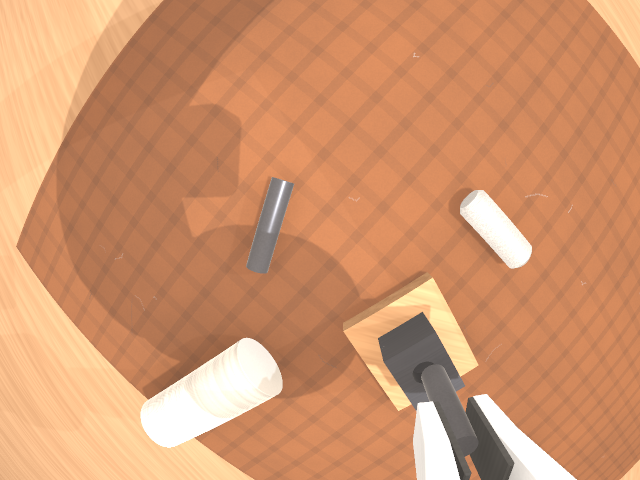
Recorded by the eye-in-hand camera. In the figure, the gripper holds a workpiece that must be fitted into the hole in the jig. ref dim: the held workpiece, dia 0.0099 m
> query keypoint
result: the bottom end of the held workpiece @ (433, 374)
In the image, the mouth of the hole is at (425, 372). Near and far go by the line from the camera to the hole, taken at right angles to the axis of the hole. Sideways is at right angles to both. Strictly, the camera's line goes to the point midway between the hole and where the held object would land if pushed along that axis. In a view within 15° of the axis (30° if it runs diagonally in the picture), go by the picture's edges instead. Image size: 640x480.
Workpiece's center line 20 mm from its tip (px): (446, 406)
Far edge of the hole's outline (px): (429, 381)
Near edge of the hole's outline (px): (420, 363)
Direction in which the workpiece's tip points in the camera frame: [0.08, -0.19, 0.98]
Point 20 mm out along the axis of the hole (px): (437, 401)
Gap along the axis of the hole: 1.8 mm
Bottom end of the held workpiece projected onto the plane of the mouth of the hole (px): (432, 372)
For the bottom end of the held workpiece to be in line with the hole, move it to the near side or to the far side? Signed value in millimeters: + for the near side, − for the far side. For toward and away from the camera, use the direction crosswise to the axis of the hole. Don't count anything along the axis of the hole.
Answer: 1.5
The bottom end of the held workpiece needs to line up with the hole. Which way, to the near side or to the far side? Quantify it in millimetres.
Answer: Near side, 1.5 mm
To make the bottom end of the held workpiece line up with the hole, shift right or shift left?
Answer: Left
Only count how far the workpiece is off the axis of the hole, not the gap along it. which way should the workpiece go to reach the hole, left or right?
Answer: left
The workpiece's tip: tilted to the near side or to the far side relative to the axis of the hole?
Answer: Near side
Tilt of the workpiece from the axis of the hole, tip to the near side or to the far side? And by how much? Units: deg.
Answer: Near side, 2.7°
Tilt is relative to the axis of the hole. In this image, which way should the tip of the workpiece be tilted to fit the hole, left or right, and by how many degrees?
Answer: Left, 1.6 degrees
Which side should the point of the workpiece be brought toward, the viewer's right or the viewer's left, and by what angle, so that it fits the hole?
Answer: The viewer's left, 1.6°
